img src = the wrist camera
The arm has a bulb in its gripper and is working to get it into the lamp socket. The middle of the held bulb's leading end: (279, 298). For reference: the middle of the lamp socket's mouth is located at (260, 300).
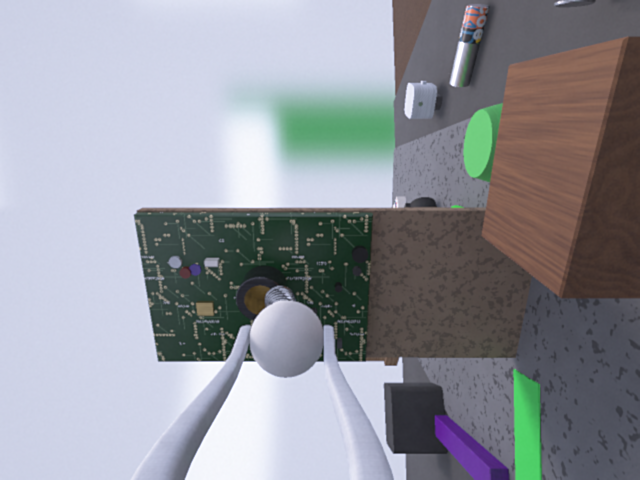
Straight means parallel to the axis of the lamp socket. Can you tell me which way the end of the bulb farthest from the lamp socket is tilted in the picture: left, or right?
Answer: Right
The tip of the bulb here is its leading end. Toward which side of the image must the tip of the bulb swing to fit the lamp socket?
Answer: Right
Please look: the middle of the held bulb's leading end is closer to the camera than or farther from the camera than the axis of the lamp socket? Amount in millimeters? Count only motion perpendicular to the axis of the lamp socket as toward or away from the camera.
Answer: Closer, 4.5 mm
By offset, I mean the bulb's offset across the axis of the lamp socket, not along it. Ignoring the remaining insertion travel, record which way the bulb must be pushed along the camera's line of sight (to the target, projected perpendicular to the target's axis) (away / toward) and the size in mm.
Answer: Away, 4.5 mm
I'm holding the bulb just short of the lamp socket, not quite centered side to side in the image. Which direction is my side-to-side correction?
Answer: Leftward.
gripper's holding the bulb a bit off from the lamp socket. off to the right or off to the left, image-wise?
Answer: to the right
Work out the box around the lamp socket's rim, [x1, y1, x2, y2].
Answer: [244, 285, 277, 314]
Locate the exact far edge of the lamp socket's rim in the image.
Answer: (256, 314)
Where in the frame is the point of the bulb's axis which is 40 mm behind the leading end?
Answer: (289, 352)
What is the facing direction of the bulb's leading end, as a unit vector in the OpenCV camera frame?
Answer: [-0.20, -0.35, 0.91]
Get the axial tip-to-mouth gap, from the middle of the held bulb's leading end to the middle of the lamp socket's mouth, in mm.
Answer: 1.5 mm
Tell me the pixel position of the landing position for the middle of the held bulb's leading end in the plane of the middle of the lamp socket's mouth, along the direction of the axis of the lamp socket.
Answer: (279, 296)
